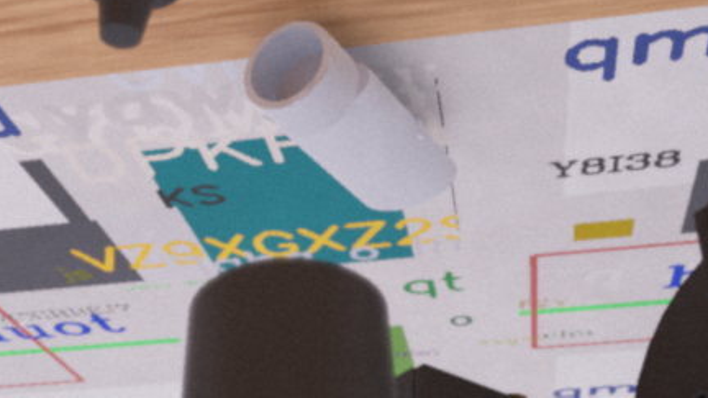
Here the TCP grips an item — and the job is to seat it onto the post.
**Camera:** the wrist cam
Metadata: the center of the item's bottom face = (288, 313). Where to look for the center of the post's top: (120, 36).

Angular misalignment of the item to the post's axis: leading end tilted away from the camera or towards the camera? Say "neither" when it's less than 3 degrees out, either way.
Away

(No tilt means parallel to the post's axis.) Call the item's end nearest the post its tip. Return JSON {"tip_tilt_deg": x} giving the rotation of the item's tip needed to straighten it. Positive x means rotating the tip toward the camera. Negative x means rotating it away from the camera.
{"tip_tilt_deg": 10}

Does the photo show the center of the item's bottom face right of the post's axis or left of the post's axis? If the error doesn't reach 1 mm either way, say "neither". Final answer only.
Right

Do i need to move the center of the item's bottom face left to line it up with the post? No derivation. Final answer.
Yes

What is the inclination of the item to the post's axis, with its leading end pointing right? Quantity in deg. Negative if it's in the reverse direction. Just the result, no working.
1

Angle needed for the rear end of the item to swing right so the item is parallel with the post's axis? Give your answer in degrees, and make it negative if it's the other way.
1

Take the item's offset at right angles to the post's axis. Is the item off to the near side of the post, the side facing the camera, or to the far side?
far

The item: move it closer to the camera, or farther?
Closer

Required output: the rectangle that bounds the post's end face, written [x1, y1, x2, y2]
[99, 23, 142, 49]

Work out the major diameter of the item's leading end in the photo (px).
198

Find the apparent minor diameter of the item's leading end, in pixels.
109

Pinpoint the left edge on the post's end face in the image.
(99, 35)

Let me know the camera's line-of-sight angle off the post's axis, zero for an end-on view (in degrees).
53

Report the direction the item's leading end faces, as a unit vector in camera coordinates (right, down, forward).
[-0.02, -0.63, 0.78]

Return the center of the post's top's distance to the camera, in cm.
9.1 cm

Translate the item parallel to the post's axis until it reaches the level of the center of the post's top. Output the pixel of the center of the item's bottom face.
(289, 98)
